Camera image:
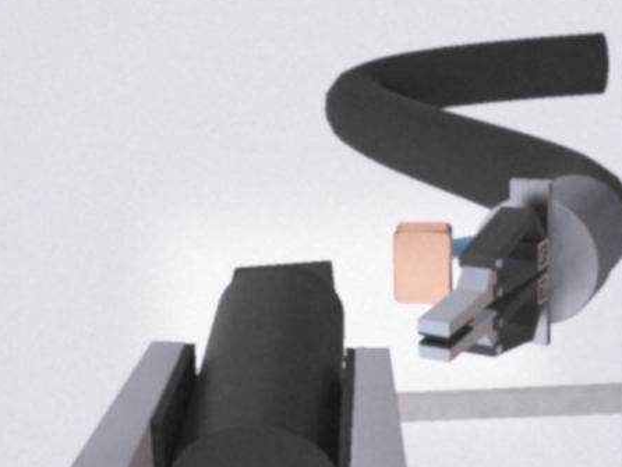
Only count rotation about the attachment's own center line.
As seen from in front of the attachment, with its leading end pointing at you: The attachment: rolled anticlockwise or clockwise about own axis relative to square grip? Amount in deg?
Clockwise, 7°

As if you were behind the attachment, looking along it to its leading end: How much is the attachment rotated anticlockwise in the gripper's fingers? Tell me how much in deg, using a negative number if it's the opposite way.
+7

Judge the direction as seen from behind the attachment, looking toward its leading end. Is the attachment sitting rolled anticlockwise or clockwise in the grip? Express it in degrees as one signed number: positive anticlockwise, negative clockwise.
+7

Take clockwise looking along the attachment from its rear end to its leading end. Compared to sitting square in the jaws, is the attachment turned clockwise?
No
